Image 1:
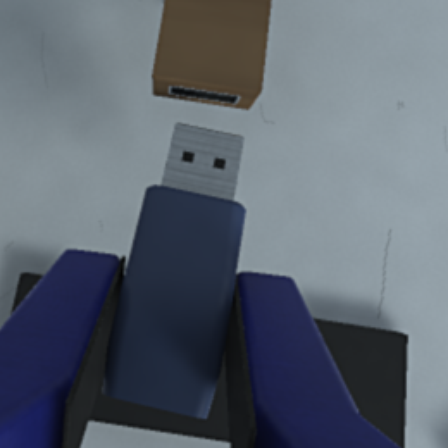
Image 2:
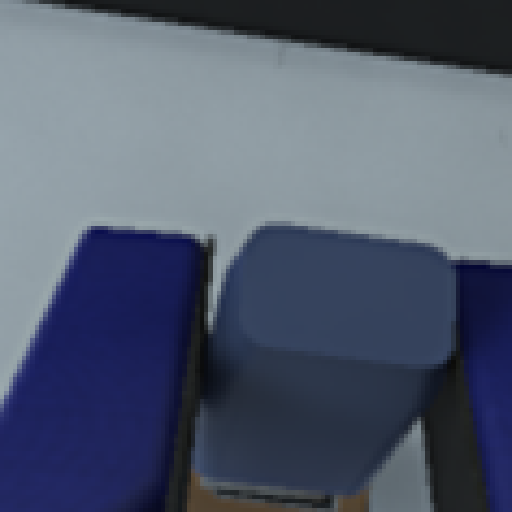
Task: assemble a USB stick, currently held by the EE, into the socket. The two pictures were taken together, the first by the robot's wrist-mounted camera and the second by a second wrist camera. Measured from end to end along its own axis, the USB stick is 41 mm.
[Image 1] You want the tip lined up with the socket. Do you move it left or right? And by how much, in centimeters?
0.19 cm left
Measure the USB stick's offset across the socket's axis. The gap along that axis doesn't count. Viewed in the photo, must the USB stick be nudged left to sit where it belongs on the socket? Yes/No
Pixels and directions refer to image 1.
Yes
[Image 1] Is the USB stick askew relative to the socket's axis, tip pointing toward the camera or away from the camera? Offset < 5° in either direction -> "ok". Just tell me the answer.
away
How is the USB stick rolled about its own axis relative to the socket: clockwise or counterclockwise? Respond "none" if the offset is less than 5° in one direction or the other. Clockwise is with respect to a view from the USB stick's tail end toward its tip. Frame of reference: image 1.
none
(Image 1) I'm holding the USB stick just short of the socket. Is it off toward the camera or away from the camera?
It's off toward the camera.
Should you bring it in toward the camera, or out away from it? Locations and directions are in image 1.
Out away from it
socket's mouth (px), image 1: (203, 94)
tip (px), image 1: (209, 133)
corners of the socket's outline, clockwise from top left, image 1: (171, 86), (238, 96), (234, 103), (170, 93)
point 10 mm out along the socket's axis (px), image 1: (196, 147)
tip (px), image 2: (263, 472)
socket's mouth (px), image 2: (277, 480)
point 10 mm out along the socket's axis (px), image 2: (286, 434)
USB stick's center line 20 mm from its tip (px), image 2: (297, 401)
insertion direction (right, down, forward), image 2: [-0.10, 0.58, 0.81]
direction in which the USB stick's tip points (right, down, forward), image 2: [-0.16, 0.43, 0.89]
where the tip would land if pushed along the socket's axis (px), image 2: (257, 506)
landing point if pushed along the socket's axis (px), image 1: (214, 91)
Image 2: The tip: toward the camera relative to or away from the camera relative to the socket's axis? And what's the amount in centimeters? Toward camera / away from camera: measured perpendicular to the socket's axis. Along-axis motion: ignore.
0.33 cm toward
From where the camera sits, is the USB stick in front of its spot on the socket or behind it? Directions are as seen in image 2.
in front
